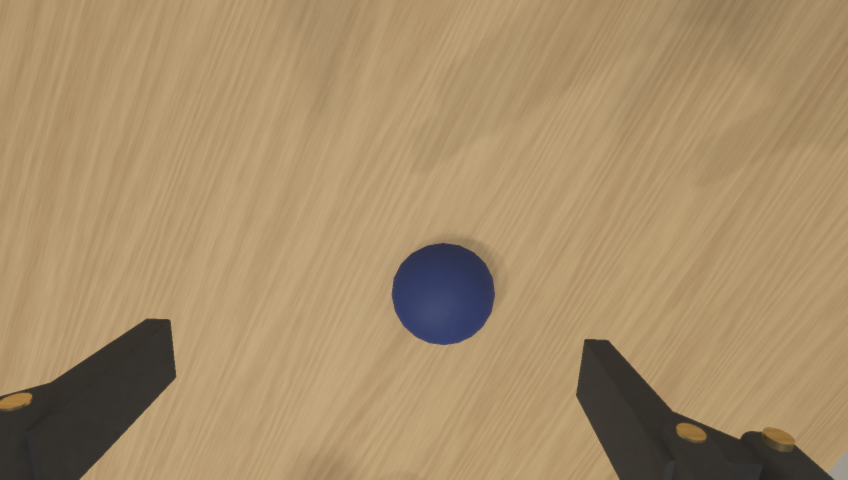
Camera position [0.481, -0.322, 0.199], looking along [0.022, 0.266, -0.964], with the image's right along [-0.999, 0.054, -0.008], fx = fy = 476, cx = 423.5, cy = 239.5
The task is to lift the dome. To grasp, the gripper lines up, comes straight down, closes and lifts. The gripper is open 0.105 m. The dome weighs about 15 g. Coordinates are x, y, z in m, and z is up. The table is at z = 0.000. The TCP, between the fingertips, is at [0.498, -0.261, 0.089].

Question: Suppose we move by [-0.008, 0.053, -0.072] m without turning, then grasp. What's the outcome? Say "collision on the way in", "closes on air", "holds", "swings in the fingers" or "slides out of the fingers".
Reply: closes on air
